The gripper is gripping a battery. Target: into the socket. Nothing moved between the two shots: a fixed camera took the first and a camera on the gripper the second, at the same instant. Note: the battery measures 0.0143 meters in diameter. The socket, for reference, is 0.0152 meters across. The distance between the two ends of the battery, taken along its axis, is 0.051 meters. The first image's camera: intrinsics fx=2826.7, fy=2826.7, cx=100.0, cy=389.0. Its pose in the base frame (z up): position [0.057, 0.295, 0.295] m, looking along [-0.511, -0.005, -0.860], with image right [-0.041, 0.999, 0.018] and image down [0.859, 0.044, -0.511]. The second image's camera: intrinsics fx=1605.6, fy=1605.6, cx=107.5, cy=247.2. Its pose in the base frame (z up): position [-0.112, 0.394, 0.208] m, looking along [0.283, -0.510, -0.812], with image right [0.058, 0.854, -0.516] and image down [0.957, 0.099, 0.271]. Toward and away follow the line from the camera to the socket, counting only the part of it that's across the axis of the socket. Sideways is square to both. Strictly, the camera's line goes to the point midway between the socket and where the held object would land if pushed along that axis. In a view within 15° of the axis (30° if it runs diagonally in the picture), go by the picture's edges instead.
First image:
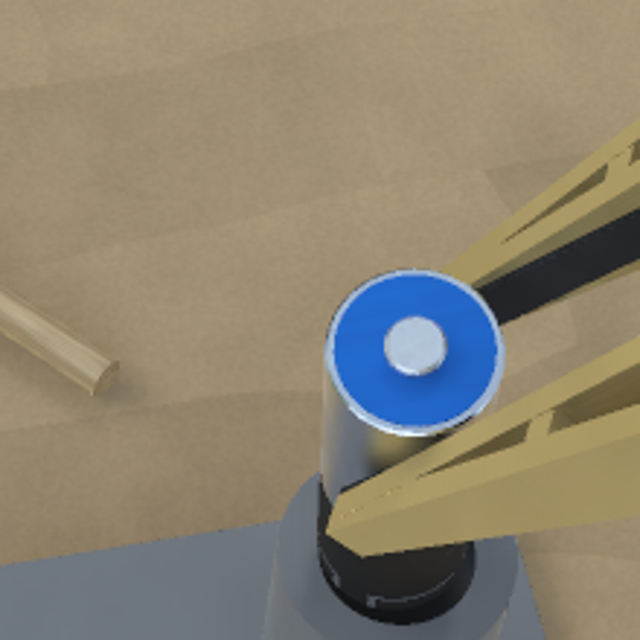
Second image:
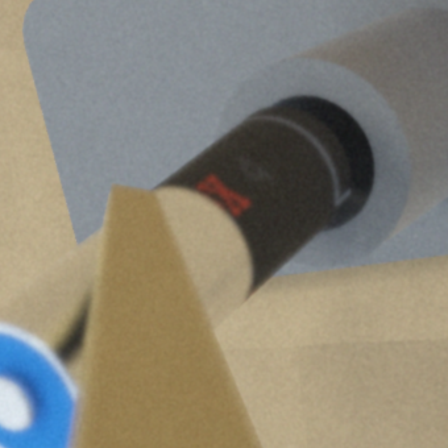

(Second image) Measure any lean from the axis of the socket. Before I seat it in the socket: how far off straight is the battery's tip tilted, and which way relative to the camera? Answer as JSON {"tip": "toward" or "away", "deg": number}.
{"tip": "toward", "deg": 9}
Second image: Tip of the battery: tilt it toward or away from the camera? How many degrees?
Away, 9°
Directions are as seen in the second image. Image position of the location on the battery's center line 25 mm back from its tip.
[169, 269]
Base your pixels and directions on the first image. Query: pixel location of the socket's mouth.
[397, 554]
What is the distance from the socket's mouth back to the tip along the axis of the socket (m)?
0.003
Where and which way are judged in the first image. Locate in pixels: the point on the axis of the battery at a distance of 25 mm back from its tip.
[402, 453]
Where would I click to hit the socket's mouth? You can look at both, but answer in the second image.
[309, 164]
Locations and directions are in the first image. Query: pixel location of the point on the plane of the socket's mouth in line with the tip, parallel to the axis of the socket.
[388, 551]
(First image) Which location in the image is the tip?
[391, 538]
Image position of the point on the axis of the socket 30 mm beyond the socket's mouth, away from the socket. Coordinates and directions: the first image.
[434, 395]
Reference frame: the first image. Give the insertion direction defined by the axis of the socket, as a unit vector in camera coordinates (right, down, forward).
[-0.02, 0.51, 0.86]
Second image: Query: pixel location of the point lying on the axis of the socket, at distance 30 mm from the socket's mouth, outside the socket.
[176, 237]
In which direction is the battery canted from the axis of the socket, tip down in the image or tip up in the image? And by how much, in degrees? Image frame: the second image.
7° up
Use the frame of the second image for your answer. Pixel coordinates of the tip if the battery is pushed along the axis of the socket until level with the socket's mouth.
[302, 161]
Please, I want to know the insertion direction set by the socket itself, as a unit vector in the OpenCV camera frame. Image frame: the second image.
[0.52, -0.27, 0.81]
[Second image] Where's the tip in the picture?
[292, 166]
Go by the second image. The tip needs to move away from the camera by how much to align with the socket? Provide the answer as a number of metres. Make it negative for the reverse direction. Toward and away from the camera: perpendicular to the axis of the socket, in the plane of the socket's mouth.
-0.001
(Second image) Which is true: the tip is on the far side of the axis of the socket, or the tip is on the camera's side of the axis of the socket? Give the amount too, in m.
0.001 m to the far side
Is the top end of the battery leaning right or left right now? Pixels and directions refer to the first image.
Left
